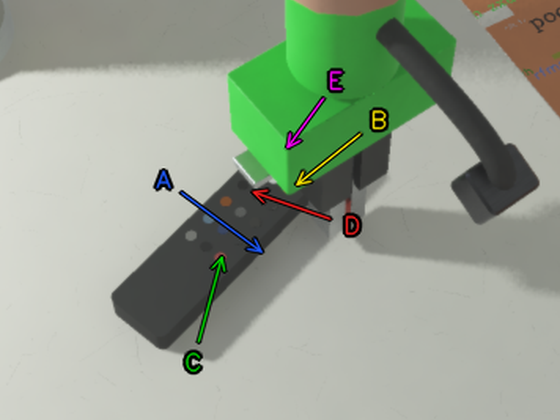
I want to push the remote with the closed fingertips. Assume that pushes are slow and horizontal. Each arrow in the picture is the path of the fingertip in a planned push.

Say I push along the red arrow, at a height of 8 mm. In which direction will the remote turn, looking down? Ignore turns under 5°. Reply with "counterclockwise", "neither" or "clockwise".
counterclockwise
